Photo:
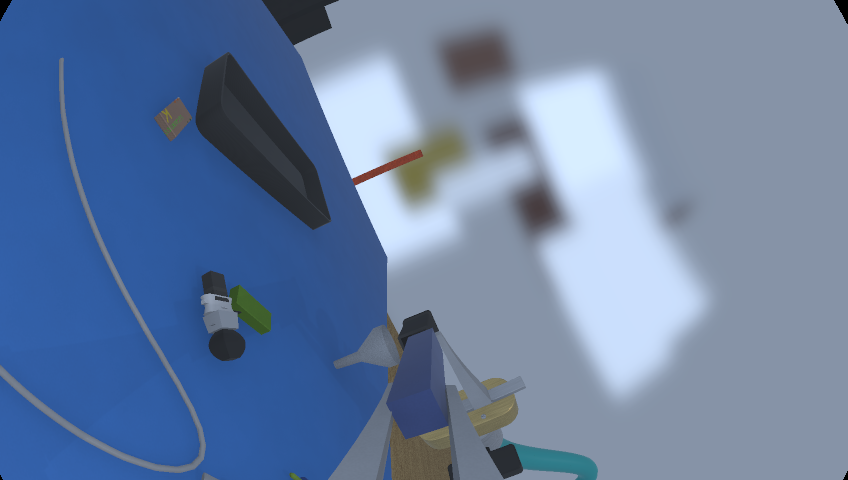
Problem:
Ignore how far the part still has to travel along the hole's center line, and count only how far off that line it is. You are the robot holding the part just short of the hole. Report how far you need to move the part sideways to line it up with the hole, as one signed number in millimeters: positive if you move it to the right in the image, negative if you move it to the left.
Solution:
-4 mm

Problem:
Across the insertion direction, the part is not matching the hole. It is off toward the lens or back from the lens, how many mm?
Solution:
Toward the lens, 2 mm.

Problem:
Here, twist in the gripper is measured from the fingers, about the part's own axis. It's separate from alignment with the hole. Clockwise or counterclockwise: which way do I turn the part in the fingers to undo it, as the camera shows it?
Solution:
clockwise

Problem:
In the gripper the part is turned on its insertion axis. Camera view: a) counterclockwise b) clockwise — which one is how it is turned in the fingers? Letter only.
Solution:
a

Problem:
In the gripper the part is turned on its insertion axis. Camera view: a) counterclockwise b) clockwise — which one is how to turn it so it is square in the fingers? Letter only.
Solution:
b
